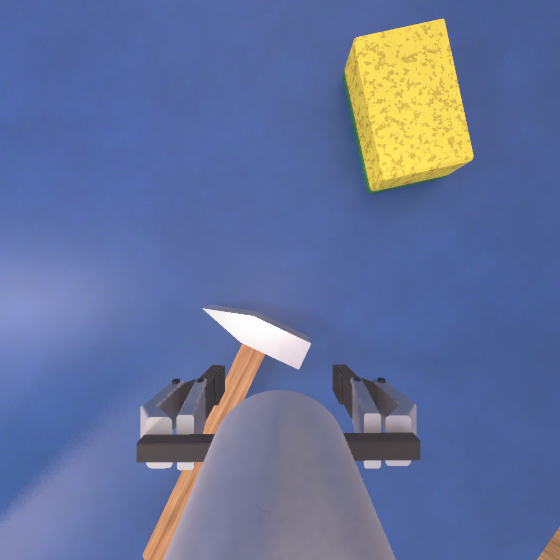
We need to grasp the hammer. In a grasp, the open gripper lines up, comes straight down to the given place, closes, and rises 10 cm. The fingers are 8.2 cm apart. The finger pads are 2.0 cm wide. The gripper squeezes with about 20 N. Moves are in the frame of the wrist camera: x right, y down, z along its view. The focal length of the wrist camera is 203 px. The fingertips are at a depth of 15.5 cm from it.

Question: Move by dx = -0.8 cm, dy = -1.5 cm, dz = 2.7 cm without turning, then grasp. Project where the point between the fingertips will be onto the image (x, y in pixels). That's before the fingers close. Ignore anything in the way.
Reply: [270, 347]

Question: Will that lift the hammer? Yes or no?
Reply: Yes

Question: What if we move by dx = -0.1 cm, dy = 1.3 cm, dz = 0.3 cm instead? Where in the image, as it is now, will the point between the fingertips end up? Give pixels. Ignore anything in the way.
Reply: [277, 392]

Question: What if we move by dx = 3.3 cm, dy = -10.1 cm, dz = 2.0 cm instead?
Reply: [316, 249]

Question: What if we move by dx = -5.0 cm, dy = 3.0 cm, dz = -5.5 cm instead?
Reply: [177, 492]

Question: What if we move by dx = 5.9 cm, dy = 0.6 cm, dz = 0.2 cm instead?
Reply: [354, 383]

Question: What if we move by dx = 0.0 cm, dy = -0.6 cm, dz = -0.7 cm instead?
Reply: [278, 373]

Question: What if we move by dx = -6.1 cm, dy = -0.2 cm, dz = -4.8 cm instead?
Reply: [163, 417]
